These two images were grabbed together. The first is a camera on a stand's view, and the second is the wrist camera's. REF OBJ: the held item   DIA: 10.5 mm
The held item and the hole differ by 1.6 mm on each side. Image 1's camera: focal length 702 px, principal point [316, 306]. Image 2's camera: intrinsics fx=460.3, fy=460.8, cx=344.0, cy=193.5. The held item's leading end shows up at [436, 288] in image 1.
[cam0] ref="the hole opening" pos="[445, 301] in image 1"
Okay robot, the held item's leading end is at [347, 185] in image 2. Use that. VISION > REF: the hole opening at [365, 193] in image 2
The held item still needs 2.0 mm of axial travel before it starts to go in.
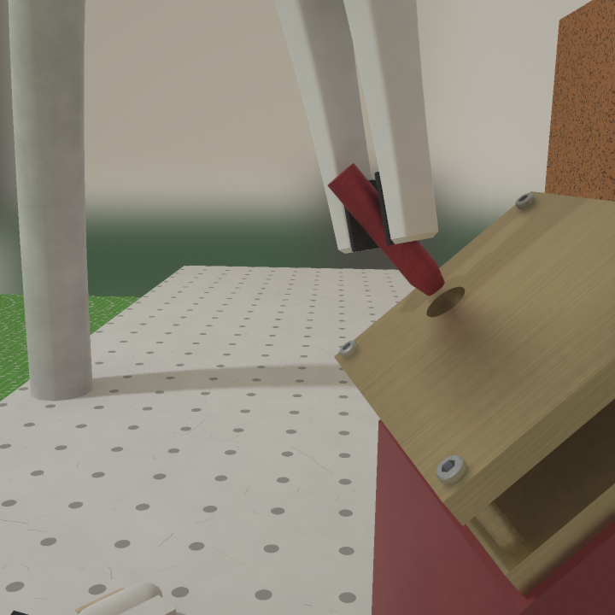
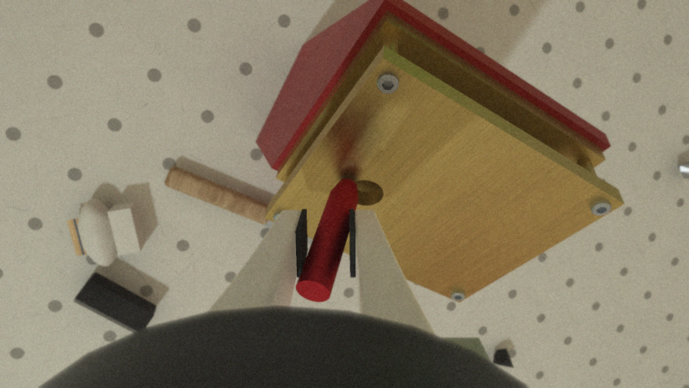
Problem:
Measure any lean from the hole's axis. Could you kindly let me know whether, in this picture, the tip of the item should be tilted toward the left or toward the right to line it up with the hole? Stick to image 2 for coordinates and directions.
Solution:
The tip should be tilted toward the left.

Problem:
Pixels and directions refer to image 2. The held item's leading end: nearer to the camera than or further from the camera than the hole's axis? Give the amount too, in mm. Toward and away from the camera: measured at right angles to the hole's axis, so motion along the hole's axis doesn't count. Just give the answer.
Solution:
5 mm nearer

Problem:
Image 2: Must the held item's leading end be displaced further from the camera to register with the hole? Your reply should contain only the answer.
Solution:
Yes

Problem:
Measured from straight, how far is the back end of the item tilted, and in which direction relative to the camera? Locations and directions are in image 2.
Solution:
2°, toward the camera

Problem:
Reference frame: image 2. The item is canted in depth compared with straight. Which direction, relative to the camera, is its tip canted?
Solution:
Away from the camera
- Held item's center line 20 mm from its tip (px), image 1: [395, 240]
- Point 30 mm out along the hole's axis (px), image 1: [387, 225]
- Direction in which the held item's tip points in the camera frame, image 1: [0.65, 0.74, 0.16]
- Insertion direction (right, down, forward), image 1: [0.61, 0.74, 0.29]
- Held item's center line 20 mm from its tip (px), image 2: [334, 225]
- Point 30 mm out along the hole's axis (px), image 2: [358, 259]
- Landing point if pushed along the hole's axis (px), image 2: [348, 181]
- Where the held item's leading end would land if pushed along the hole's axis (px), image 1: [439, 293]

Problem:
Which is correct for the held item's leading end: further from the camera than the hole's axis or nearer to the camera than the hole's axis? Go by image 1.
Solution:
Further

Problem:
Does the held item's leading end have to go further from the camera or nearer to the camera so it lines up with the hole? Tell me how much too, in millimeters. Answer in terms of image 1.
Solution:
8 mm nearer
